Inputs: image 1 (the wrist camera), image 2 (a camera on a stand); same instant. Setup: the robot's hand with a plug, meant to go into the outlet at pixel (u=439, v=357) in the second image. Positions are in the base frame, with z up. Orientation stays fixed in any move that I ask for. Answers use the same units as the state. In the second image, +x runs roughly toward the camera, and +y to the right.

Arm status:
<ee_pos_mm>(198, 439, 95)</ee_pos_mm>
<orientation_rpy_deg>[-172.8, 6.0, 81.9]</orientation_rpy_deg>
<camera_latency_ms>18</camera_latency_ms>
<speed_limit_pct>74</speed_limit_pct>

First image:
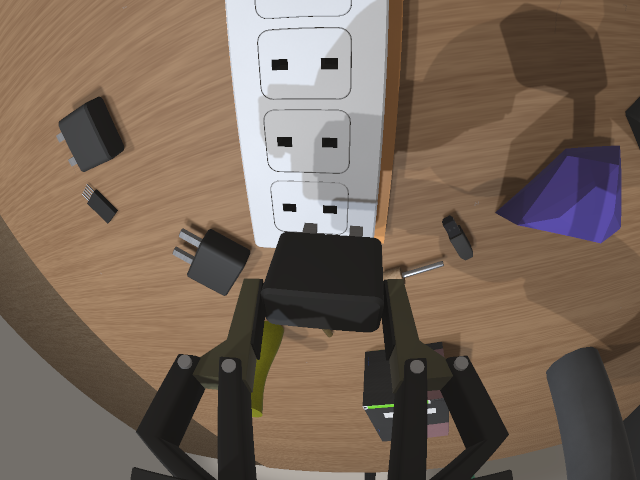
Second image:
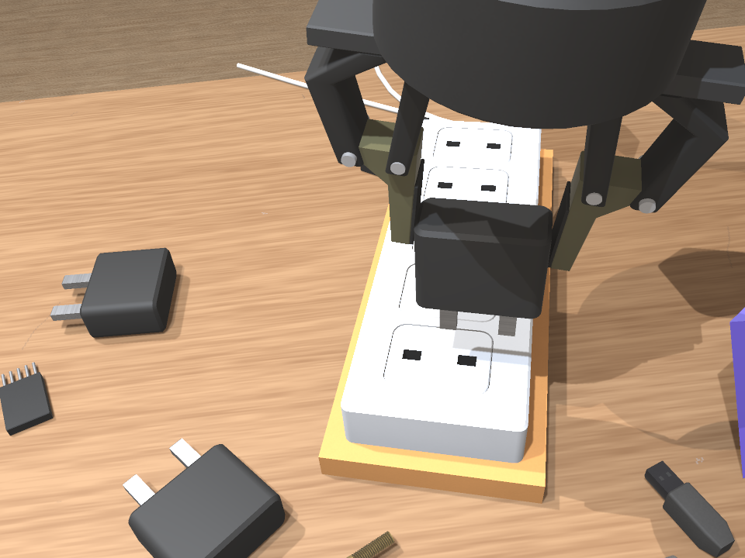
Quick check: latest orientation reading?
[-172.8, 6.0, 81.9]
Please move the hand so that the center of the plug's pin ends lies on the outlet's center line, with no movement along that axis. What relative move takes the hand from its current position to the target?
(-1, -14, 0)
